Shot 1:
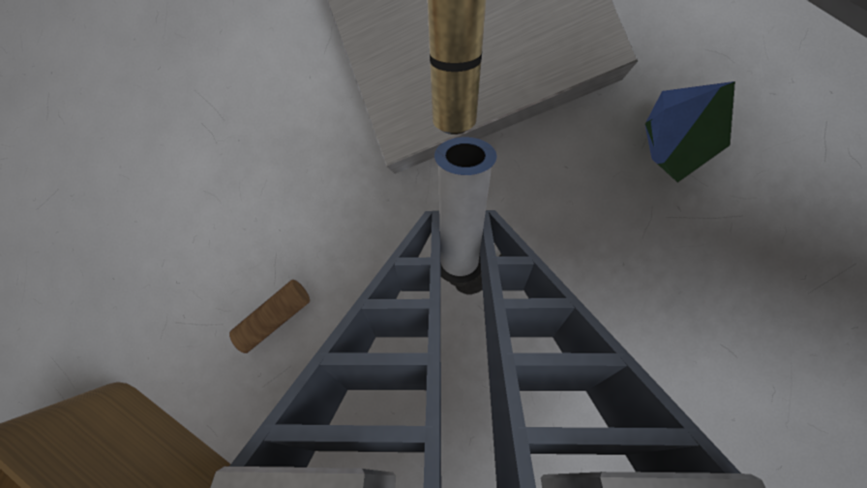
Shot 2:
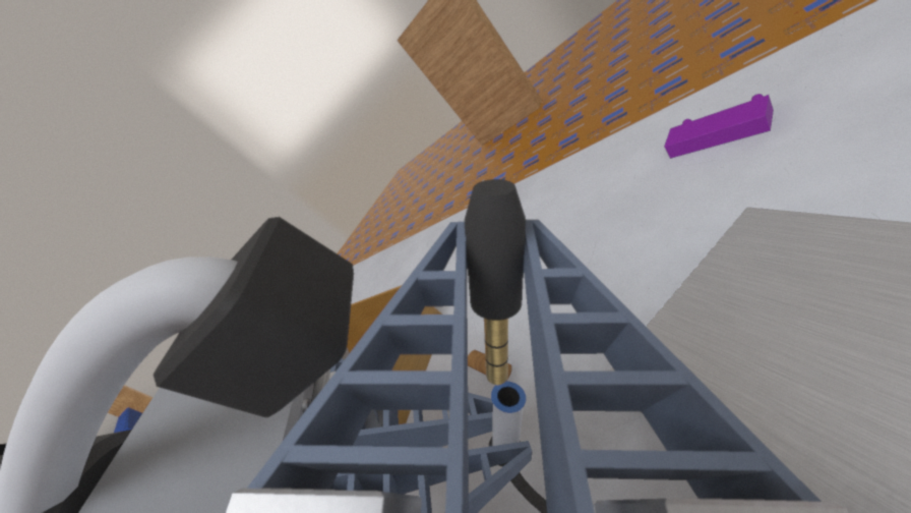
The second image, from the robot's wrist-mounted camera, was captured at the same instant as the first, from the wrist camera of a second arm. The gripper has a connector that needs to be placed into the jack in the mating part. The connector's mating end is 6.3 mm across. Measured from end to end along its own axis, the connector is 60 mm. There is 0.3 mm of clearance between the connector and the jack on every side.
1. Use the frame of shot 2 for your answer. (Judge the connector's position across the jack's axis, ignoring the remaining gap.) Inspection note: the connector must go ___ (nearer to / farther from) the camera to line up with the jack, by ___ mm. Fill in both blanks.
Nearer to, 1 mm
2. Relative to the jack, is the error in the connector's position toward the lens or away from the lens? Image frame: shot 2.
Away from the lens
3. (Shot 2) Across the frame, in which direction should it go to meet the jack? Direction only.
right
